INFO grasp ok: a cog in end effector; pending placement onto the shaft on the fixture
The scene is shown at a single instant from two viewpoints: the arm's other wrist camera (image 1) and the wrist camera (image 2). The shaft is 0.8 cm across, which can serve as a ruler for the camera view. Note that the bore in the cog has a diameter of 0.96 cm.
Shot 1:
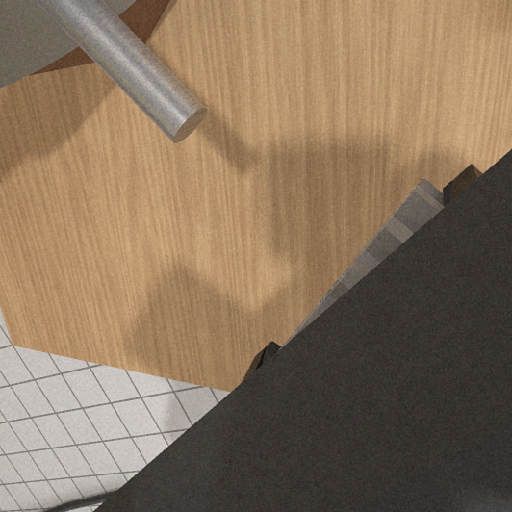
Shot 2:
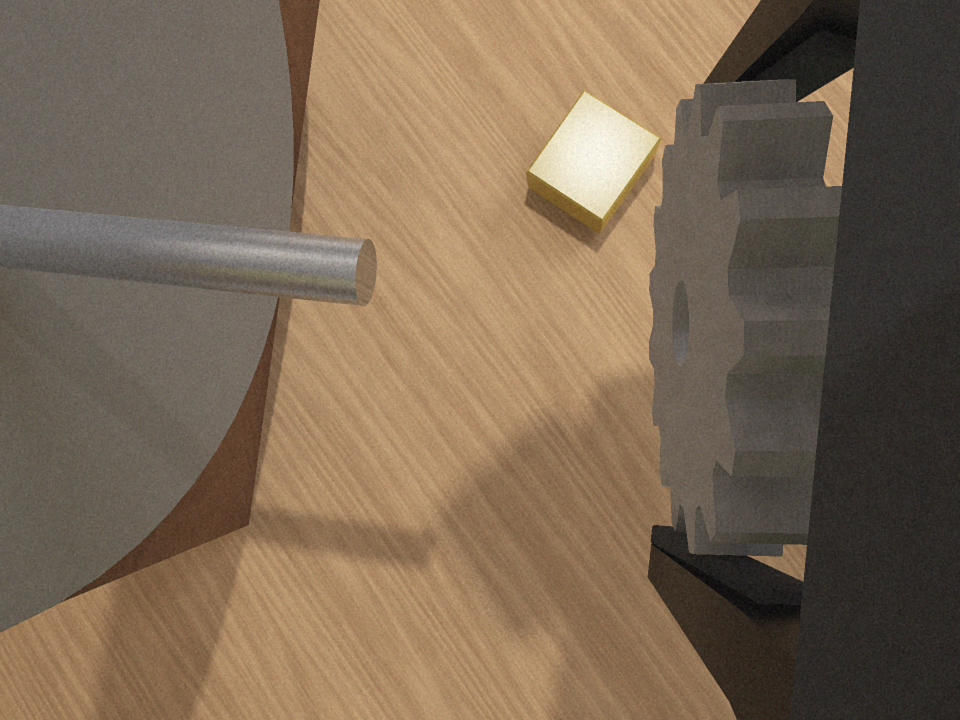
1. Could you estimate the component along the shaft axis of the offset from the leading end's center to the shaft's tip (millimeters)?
36.6
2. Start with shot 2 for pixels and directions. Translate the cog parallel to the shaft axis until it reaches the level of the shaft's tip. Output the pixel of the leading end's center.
(363, 290)
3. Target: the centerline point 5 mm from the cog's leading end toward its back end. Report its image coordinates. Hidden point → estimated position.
(726, 323)
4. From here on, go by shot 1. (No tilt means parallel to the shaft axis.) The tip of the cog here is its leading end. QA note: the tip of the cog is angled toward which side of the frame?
Left
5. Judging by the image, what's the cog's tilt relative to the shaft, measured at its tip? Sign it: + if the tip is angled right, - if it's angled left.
-6.0°
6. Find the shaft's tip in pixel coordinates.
(189, 125)
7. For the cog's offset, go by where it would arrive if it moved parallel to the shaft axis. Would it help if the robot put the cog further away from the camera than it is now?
No
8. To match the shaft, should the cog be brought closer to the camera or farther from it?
Closer
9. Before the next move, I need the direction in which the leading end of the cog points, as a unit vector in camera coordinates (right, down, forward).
[-0.77, -0.64, -0.04]
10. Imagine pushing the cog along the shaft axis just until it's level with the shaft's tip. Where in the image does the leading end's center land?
(182, 135)
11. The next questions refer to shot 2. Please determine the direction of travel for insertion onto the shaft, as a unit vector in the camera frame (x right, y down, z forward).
[-0.99, -0.11, 0.13]
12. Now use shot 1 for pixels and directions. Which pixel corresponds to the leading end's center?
(330, 289)
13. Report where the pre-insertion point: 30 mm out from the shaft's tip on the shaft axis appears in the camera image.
(313, 253)
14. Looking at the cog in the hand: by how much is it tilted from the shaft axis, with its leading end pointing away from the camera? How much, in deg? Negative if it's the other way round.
+3.5
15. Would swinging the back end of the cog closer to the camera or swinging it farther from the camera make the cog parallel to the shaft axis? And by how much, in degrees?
3.5 degrees farther
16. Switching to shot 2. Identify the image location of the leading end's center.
(680, 323)
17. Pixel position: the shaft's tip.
(366, 272)
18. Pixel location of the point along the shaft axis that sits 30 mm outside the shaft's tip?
(622, 298)
